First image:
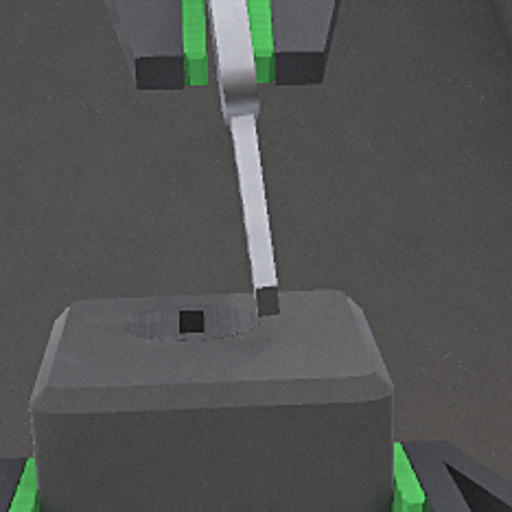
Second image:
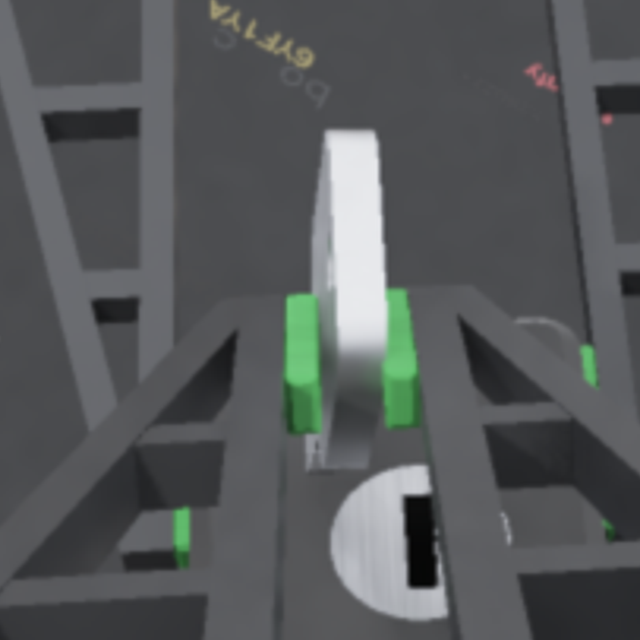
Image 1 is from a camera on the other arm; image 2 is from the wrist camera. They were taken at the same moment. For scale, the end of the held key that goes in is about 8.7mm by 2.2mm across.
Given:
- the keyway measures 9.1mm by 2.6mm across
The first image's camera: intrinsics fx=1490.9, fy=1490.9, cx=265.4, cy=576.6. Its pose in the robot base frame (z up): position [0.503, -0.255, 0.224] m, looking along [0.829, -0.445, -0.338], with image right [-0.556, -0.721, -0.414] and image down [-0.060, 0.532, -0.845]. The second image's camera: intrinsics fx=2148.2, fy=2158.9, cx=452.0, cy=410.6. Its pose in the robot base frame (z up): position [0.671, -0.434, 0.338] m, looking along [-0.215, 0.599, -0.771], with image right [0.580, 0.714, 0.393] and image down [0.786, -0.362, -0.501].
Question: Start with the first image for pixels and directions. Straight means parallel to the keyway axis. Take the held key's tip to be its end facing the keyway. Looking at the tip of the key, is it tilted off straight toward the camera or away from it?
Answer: Toward
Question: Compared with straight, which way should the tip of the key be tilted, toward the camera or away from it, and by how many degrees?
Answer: Away from the camera, 12°
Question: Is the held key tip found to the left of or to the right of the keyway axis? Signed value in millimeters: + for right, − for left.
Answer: 8
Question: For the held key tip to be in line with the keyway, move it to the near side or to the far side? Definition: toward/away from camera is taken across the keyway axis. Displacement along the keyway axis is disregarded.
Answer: Far side
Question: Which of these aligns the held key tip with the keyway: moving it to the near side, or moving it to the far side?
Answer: Far side
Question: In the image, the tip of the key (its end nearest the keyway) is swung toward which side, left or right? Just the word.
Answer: right
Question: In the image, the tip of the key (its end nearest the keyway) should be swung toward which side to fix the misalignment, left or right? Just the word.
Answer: left
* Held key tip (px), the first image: (268, 315)
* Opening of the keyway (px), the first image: (191, 321)
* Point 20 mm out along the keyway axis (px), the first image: (182, 126)
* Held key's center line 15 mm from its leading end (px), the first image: (247, 163)
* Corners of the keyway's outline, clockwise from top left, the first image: (179, 311), (203, 310), (204, 332), (179, 333)
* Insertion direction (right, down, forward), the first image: [0.03, 0.91, 0.42]
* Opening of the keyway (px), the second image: (420, 541)
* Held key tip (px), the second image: (319, 460)
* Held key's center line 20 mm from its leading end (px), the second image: (337, 357)
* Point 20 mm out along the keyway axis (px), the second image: (418, 397)
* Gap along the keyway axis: 2 mm
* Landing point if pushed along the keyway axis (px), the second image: (321, 475)
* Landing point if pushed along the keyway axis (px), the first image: (269, 336)
